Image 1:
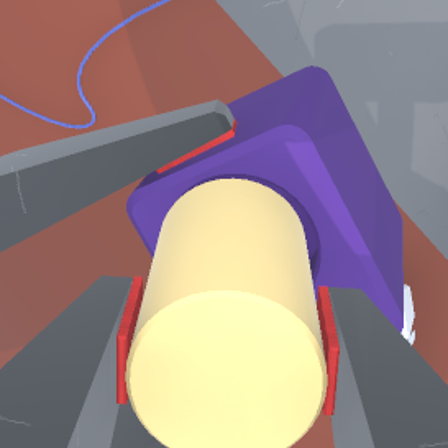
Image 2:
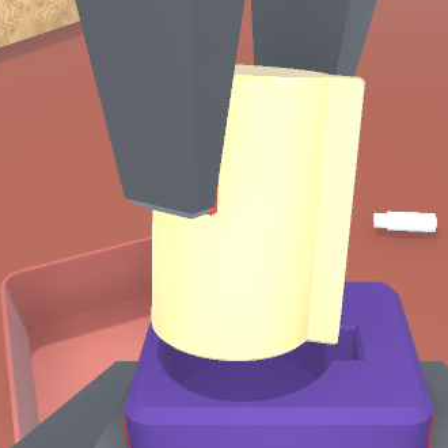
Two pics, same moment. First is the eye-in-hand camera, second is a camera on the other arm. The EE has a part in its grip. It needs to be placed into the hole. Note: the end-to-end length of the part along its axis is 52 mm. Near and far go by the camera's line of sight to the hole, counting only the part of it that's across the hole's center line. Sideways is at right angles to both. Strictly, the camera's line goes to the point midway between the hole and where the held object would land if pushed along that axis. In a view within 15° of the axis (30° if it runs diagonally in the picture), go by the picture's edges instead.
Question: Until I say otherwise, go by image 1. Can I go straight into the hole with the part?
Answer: Not yet. Tilt the part's rear end 9° to the left and 5° further from the camera, pivoting on its leading end. Twist it 9° anticlockwise, as seen from its rear end. Move the part 2.0 mm to the right and 2.1 mm further from the camera. Then push it straight in.

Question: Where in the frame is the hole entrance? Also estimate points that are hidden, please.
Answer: [240, 248]

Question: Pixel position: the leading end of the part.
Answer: [232, 245]

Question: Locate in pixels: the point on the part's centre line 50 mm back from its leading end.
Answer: [226, 377]

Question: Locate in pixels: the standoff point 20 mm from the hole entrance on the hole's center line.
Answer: [222, 291]

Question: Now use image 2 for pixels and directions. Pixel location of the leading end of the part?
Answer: [233, 323]

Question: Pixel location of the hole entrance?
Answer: [247, 341]

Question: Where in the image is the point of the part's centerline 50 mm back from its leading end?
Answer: [244, 79]

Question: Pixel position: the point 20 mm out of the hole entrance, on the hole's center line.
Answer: [245, 258]

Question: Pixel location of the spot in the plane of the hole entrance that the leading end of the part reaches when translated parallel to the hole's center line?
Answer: [233, 340]

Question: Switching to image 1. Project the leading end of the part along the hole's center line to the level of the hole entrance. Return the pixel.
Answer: [235, 237]

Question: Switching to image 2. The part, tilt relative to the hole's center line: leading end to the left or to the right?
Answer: Left
